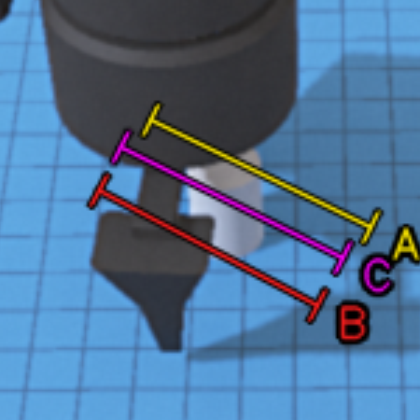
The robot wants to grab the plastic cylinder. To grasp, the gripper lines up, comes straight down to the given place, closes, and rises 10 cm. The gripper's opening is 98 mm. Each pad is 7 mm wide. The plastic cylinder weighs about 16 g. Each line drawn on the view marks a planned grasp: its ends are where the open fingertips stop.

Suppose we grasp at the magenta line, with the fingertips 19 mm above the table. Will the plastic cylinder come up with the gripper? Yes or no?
Yes
